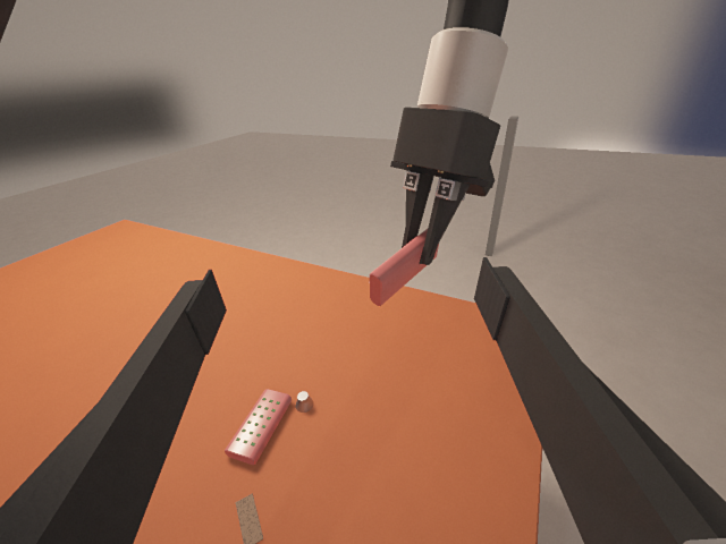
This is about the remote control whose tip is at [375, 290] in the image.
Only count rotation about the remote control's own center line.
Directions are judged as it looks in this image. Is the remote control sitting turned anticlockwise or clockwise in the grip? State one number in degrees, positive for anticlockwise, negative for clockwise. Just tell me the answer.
-11
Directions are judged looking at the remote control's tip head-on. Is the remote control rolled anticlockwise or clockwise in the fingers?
clockwise
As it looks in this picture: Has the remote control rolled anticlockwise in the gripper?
no
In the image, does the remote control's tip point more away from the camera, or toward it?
toward
